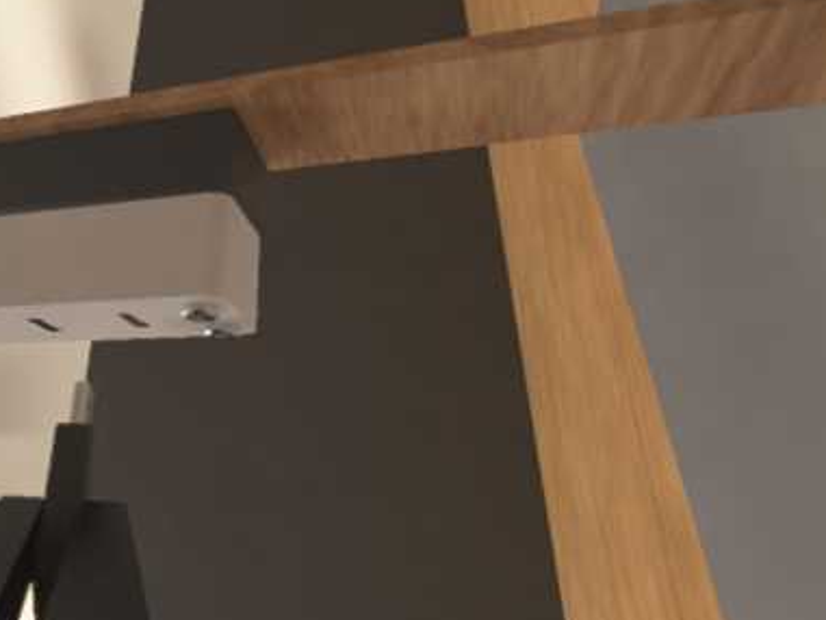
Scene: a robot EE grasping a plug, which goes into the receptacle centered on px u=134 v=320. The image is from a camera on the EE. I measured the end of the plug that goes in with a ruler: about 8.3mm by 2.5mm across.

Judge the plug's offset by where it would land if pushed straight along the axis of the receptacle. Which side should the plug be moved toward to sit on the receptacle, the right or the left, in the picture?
right
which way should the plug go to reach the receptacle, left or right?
right
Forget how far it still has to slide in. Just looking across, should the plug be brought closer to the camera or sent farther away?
closer
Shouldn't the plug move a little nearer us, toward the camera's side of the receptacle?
Yes
